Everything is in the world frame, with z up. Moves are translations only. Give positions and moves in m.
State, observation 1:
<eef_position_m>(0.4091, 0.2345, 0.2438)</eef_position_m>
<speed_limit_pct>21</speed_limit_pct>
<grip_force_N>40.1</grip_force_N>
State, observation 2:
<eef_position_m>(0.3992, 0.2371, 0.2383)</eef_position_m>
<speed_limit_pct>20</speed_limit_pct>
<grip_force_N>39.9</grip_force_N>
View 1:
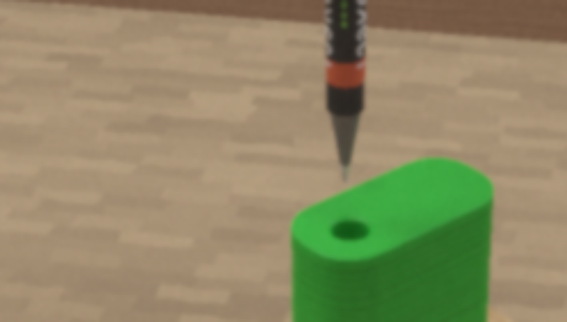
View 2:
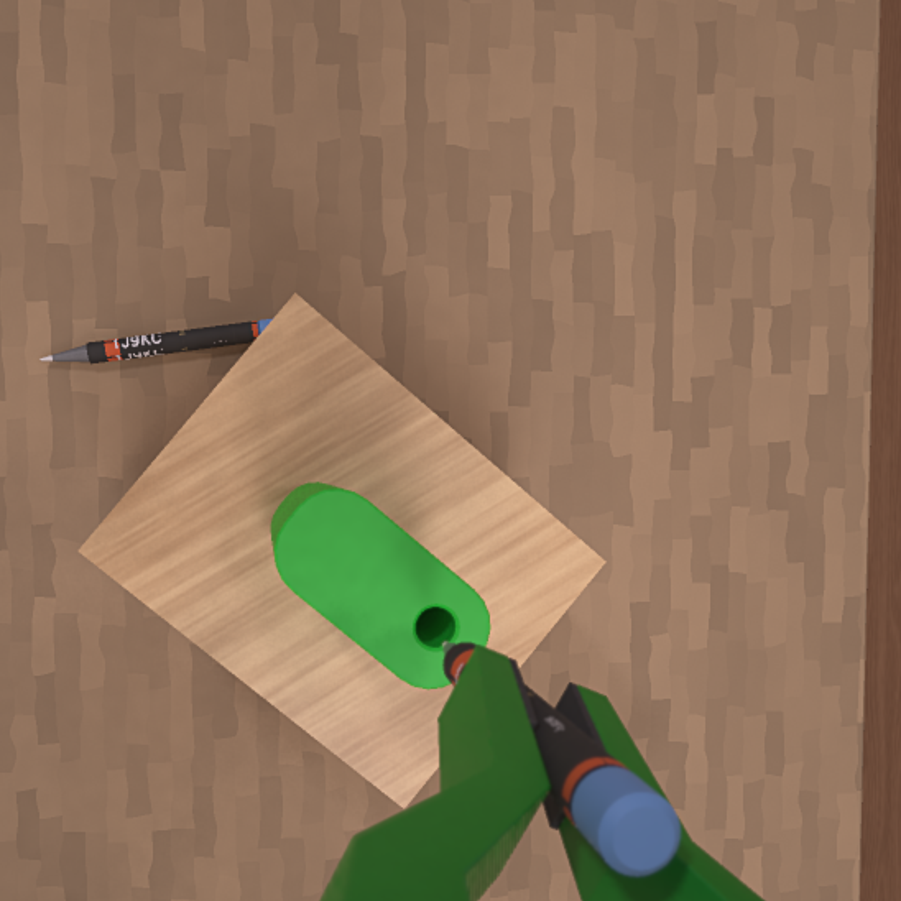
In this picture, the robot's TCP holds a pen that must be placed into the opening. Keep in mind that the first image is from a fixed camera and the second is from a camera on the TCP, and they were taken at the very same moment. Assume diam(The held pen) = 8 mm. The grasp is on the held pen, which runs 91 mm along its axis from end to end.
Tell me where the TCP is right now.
(0.3992, 0.2371, 0.2383)

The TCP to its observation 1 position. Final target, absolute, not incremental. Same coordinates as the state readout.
(0.4091, 0.2345, 0.2438)
